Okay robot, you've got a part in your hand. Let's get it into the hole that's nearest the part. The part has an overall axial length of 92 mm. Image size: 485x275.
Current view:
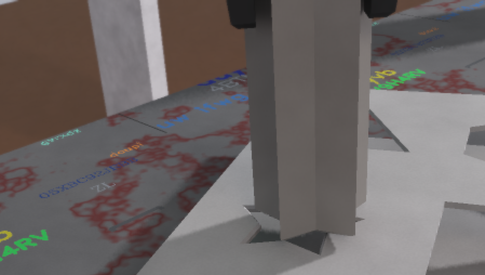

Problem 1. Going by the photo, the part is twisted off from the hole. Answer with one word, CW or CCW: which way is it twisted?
CCW

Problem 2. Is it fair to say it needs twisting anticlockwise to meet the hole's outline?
No

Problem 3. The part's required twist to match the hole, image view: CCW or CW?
CW

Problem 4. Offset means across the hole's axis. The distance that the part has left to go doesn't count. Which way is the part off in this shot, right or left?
It's off to the right.

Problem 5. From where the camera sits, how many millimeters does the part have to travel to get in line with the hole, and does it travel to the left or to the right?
5.6 mm, to the left

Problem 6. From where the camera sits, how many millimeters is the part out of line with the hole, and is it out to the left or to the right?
5.6 mm, to the right

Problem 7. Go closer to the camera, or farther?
Farther.
